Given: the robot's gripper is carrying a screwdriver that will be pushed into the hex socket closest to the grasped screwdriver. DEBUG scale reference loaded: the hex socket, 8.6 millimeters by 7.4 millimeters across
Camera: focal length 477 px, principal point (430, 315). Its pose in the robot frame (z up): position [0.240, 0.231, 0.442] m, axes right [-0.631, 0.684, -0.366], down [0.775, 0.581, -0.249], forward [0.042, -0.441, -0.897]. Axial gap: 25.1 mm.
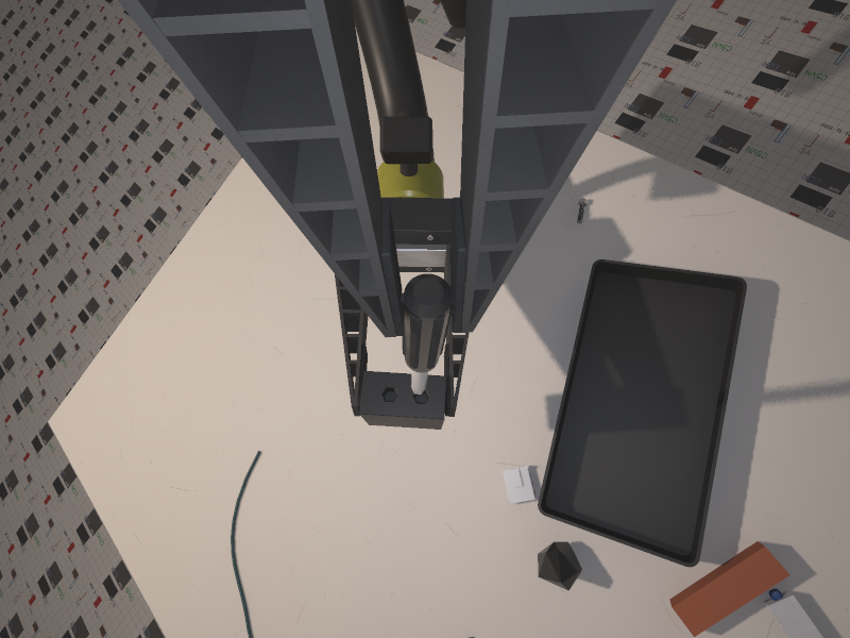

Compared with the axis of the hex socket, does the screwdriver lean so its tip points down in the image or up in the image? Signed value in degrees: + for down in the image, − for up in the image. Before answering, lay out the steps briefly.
Tip at (418, 388)
50 mm back along its center line: (420, 364)
If it were straight, that would be at (417, 367)
The difference has a component of 3.4 px up in the image
At about 2.09 px/mm, that's 3.4 / 2.09 = 1.6 mm
Its tail end leans asin(1.6 / 50) = 2° that way, so its tip points down in the image
Answer: +2
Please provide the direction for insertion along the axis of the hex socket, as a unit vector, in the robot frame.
[0.31, -0.23, -0.92]
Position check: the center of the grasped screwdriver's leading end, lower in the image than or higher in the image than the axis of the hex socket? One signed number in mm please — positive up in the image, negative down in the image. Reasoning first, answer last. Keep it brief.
Tip at (418, 388), hex socket at (421, 396)
Gap along the axis ≈ 25.1 mm
Pushed straight in, it lands at (418, 396)
Its miss has a component of 0.4 px up in the image
Scale that way ≈ 1.62 px/mm
Offset = 0.4 / 1.62 = 0.2 mm
Answer: +0.2
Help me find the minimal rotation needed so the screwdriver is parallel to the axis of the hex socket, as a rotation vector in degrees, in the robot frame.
[0, 2, -1]
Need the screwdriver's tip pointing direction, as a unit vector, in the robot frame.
[0.35, -0.23, -0.91]
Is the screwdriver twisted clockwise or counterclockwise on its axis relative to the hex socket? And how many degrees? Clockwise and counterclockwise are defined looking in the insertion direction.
Clockwise, 4°
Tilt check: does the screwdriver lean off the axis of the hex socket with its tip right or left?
Left
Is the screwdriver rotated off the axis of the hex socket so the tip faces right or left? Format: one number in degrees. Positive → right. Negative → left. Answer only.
-2
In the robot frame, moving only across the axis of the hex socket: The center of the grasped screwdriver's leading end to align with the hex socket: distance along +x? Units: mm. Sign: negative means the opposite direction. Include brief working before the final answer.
Move right ≈ 1.7 mm, along [-0.63, 0.68, -0.38]
Move down in the image ≈ 0.2 mm, along [0.72, 0.70, 0.07]
x: 1.7 × -0.63 + 0.2 × 0.72 = -0.9 mm
Answer: -0.9
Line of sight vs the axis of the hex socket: 10°
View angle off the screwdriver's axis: 13°
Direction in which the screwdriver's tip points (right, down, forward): [-0.05, 0.37, 0.93]
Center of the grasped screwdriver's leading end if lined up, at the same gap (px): (421, 388)
